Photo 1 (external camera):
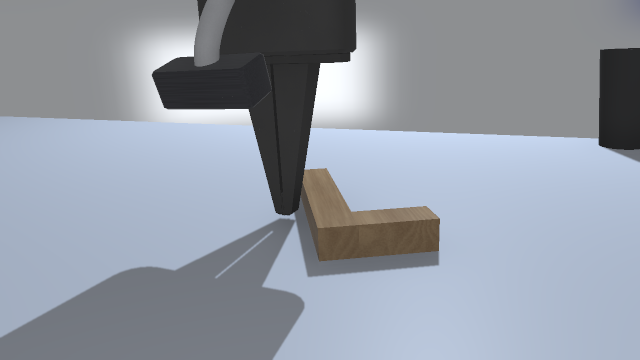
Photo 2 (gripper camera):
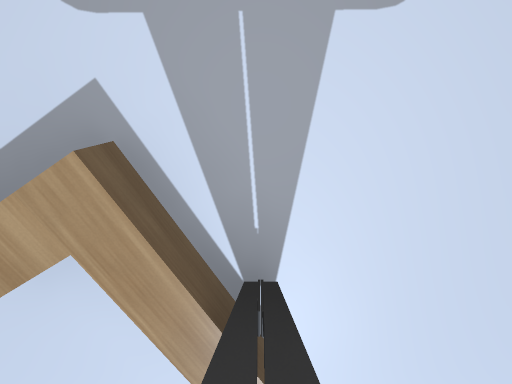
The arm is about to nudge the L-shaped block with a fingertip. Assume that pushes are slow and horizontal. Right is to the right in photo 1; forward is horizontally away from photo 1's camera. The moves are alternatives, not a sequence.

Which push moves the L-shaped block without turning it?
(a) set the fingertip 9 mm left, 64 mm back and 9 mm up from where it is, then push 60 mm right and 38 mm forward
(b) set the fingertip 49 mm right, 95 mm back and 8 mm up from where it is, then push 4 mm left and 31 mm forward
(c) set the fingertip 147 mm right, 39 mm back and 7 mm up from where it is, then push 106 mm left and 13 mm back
(b)

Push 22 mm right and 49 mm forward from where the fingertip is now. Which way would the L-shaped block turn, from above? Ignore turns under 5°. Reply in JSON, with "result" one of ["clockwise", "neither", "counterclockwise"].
{"result": "clockwise"}

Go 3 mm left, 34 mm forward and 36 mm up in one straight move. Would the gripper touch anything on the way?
No.
